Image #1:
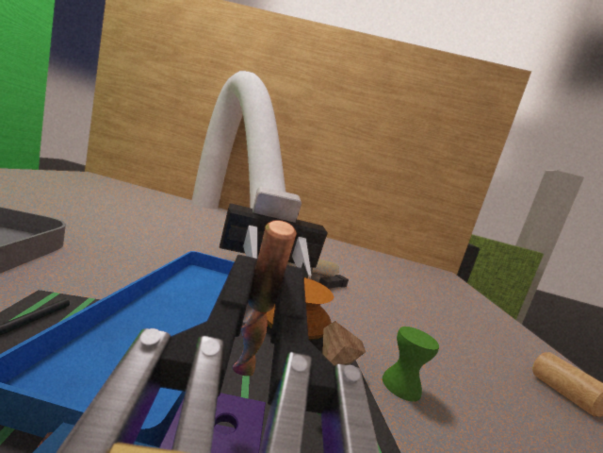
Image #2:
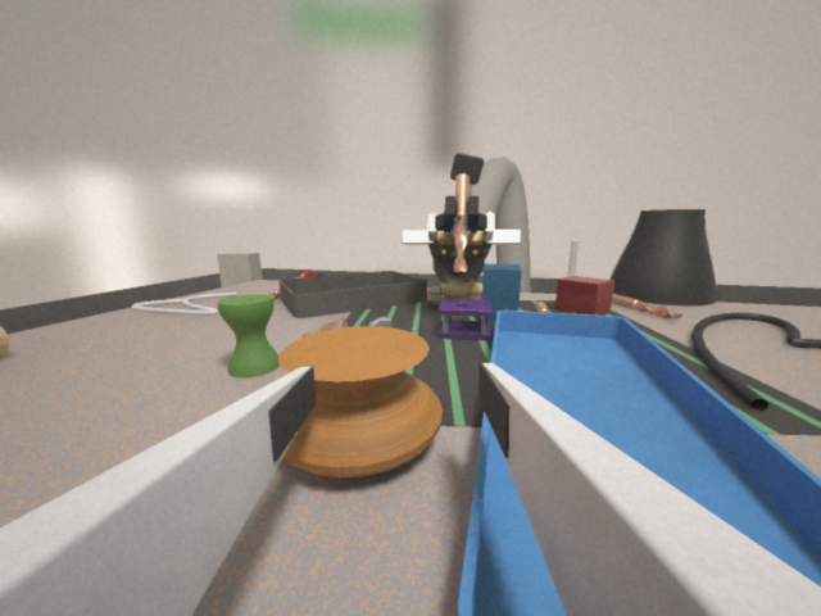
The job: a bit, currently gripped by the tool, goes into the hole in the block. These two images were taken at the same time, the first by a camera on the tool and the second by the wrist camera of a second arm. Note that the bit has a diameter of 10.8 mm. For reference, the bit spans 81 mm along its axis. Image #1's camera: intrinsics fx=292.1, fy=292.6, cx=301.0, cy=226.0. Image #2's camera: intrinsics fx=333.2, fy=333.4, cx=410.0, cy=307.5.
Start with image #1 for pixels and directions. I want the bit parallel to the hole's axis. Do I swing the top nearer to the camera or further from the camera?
Further

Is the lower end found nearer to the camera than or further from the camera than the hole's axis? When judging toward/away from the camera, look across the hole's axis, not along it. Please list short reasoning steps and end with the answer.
Image #1: lower end at (242, 370), hole at (226, 423)
Image #2: lower end at (460, 271), hole at (461, 304)
Let g be the gap along the axis, d the offset away from image #1's camera, and s the offset to the right in image #1
s ≈ 1.8 mm
In image #1 it looks 21.2 mm out along the axis: 0.7 g + 0.71 d - 0.01 s = 21.2
In image #2 it looks 27.0 mm out along the axis: 0.97 g - 0.23 d = 27.0
Solving: g = 28.3 mm, d = 2.0 mm
=> Further
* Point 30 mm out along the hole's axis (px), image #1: (239, 369)
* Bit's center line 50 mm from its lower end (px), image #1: (263, 294)
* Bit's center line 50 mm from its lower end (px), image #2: (461, 212)
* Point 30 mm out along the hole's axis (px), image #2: (462, 269)
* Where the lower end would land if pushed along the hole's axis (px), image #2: (459, 305)
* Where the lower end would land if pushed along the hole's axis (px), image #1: (230, 420)

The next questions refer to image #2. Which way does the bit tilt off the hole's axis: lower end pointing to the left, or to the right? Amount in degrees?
0°
